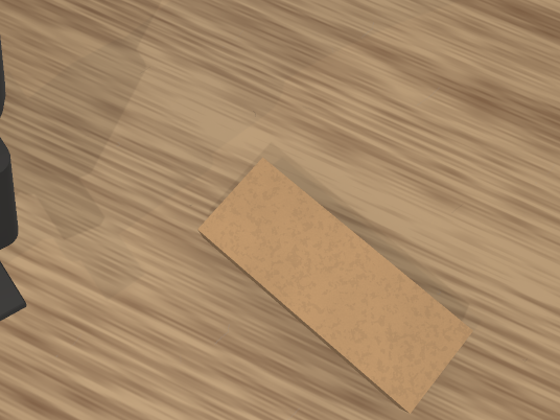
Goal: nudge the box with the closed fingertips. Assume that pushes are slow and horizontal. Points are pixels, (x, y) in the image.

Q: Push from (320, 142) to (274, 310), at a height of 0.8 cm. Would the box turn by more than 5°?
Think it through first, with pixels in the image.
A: In the image, it goes mostly down.
The center of mass is at (330, 281).
The push's line passes left of the center of mass.
Pushing down, left of the center of mass, turns it counterclockwise.
Answer: Yes
